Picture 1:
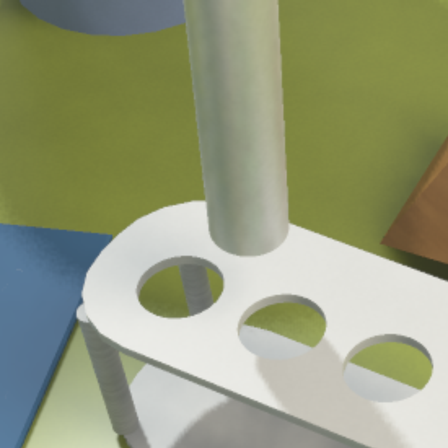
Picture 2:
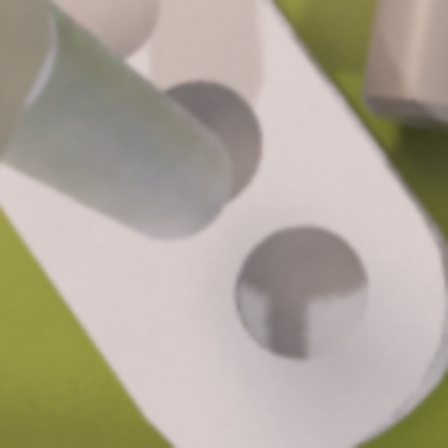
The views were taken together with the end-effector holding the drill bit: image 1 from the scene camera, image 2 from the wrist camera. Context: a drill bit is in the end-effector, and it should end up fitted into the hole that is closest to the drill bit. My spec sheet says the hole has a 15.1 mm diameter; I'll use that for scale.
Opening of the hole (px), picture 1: (282,326)
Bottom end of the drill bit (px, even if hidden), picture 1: (249,232)
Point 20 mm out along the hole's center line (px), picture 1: (267,242)
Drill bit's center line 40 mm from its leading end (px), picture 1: (234,41)
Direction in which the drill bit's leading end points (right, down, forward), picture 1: [-0.11, 0.60, 0.79]
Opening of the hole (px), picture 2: (197,145)
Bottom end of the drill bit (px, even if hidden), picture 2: (174,181)
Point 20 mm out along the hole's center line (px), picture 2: (159,125)
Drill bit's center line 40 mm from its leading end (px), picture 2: (52,101)
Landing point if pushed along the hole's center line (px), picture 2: (207,195)
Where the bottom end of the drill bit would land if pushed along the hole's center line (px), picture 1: (262,307)
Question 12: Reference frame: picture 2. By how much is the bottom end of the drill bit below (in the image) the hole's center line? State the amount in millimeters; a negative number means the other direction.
5.6
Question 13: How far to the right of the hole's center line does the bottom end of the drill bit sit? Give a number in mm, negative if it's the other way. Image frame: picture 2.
1.3
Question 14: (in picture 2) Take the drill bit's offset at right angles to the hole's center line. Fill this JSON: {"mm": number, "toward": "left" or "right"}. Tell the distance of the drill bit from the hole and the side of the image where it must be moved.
{"mm": 1.3, "toward": "left"}
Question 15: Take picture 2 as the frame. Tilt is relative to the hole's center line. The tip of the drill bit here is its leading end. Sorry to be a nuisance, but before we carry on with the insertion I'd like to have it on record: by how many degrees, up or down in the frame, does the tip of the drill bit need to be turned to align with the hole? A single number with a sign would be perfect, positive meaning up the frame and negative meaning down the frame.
+5°
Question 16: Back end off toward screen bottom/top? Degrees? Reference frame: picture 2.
Toward screen top, 5°
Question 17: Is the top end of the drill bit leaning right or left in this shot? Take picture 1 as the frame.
Right.
